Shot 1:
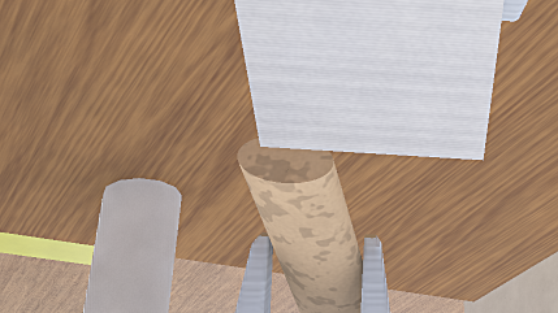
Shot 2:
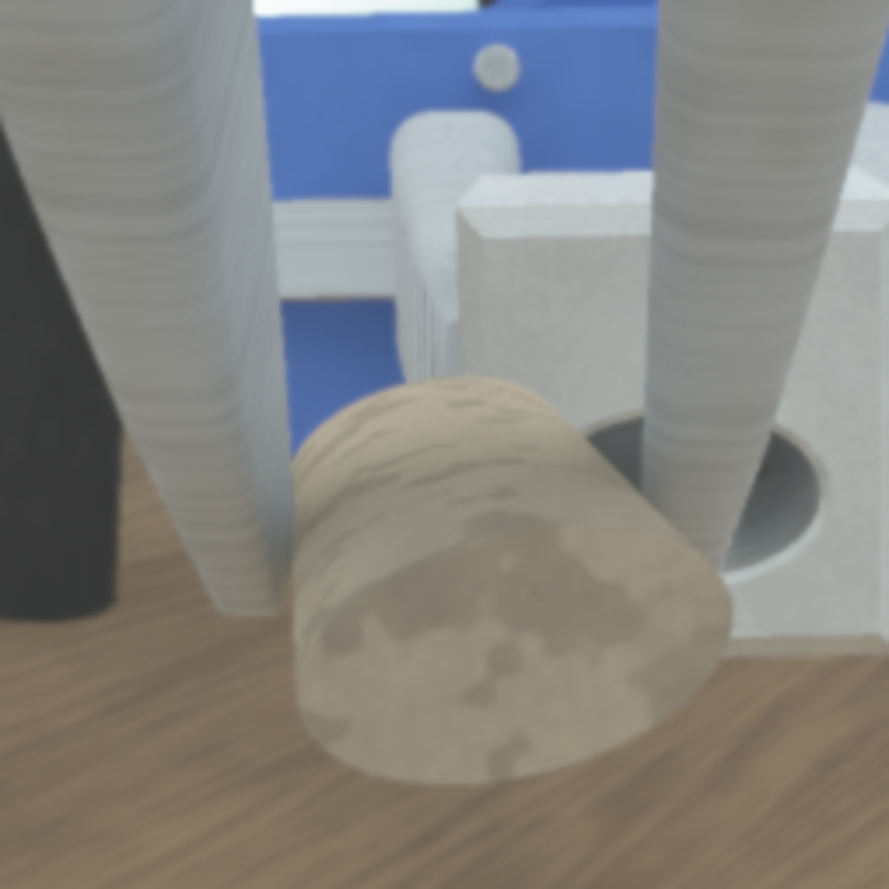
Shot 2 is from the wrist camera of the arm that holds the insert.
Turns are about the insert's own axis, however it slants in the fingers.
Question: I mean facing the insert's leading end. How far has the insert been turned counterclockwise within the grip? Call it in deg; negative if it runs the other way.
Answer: -15
